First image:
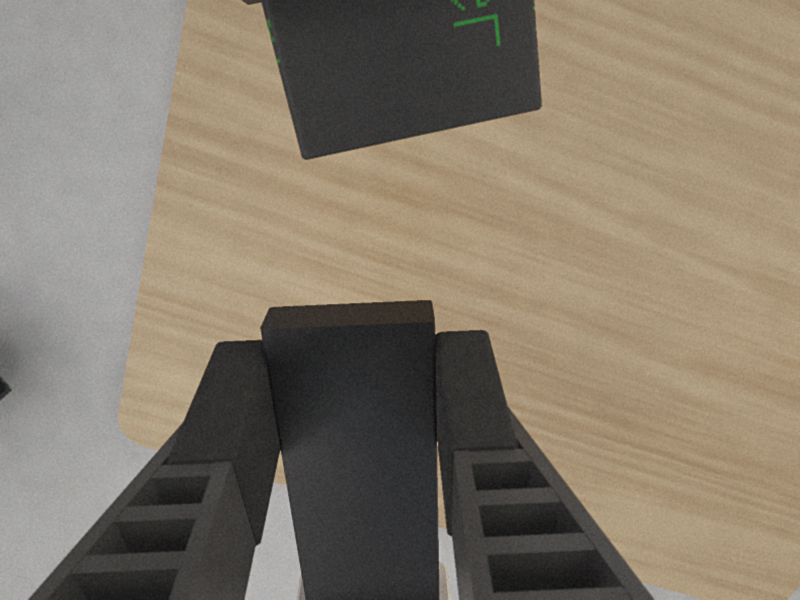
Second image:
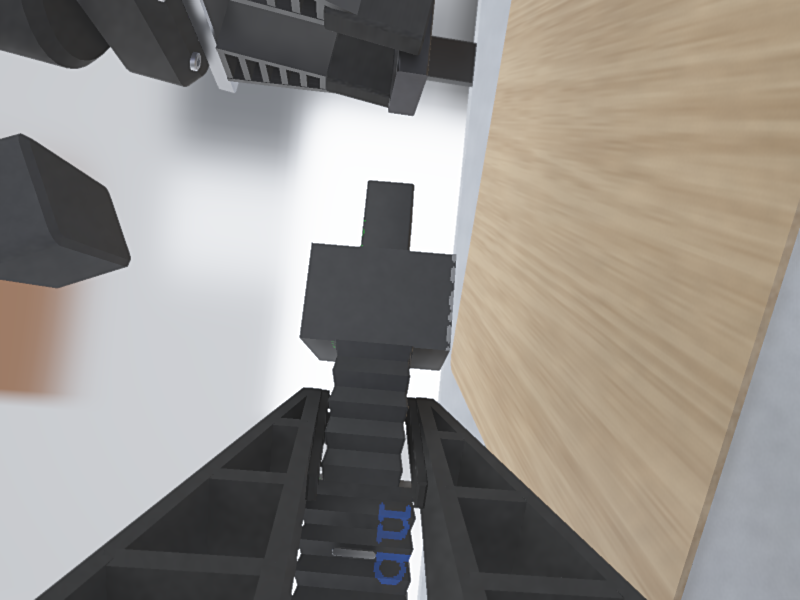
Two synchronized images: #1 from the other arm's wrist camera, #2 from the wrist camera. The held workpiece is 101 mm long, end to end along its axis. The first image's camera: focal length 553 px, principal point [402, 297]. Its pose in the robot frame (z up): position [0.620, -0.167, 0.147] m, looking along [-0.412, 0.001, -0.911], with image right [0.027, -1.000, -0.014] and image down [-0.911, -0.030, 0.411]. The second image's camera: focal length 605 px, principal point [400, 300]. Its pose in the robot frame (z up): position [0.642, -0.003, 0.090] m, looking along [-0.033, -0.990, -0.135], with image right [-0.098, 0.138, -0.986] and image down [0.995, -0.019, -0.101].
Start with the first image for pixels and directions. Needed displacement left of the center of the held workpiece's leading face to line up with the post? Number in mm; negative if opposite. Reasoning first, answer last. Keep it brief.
Leading end at [416, 128], post at [349, 313]
Gap along the axis ≈ 26.5 mm
Pushed straight on, it lands at [421, 310]
Its miss has a component of 72.6 px right
Scale that way ≈ 6.63 px/mm
Offset = 72.6 / 6.63 = 11.0 mm
So: 11.0
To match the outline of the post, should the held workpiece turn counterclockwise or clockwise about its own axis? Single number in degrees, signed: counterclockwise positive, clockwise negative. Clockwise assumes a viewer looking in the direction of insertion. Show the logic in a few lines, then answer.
Across its leading end, its midline runs from [303, 153] to [527, 105]
Matched to the post, that would run from [304, 150] to [531, 106]
So it's rolled about 7° counterclockwise
So: -7
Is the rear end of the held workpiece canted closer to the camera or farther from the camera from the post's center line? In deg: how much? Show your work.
If it were straight, the held workpiece would be seen about 82° from end-on
It's seen about 82° from end-on
Its rear end leans 82 - 82 = 0°
So: 0 degrees
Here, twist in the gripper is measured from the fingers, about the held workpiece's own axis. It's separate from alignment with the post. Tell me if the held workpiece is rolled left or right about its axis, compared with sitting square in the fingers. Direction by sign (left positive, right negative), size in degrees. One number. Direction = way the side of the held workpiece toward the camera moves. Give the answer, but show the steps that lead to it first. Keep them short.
Across its leading end, its midline runs from [303, 153] to [527, 105]
Square in the fingers, that would run from [304, 151] to [530, 106]
So it's rolled about 6° right
So: -6
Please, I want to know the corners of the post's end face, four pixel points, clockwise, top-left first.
[269, 306], [431, 299], [435, 321], [259, 329]
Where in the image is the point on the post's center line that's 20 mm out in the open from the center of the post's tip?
[337, 182]
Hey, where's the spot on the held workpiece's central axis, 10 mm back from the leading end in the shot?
[402, 46]
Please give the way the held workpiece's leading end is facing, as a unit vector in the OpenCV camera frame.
[0.18, 0.89, 0.42]
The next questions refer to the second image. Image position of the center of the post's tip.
[406, 95]
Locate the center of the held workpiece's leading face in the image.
[391, 204]
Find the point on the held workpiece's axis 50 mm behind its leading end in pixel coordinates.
[374, 386]
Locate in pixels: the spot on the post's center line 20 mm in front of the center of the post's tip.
[398, 169]
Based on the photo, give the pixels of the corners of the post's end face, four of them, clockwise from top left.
[397, 70], [428, 75], [413, 116], [387, 112]
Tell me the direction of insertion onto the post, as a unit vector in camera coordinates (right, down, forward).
[0.10, -0.99, 0.10]
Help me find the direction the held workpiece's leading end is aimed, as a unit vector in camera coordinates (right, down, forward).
[0.09, -0.97, 0.24]
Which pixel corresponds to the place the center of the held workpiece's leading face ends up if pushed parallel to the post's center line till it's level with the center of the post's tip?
[401, 112]
